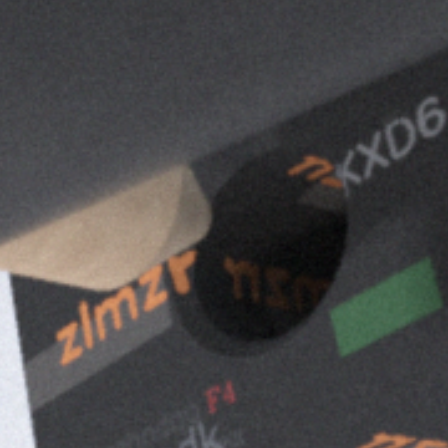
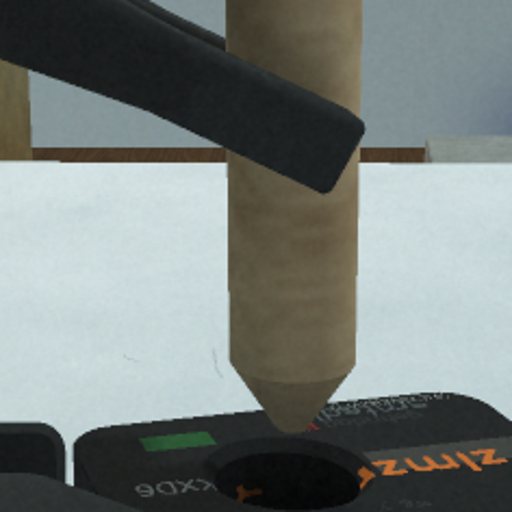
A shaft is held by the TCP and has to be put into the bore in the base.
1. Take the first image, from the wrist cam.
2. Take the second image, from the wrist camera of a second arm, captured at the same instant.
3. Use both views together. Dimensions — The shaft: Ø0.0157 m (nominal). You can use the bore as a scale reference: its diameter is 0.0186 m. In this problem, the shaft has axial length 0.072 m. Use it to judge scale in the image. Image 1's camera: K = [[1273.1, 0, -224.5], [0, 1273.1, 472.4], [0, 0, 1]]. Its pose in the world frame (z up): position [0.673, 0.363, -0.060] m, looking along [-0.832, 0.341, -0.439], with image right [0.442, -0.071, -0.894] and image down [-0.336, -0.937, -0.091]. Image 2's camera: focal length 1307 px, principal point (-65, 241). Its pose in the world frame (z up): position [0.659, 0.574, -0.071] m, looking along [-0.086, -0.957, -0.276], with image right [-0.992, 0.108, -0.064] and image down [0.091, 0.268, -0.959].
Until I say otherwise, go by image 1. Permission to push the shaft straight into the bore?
Yes. It's lined up and straight, so slide it straight in.
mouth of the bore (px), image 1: (253, 242)
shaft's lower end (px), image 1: (195, 221)
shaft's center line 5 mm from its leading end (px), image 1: (154, 211)
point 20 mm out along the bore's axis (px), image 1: (86, 203)
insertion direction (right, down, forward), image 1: [0.89, 0.09, 0.44]
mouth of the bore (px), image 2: (286, 471)
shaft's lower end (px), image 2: (291, 427)
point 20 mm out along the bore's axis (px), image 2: (288, 329)
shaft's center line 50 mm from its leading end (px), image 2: (293, 43)
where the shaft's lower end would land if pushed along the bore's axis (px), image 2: (290, 474)
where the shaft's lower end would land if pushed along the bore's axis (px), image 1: (249, 234)
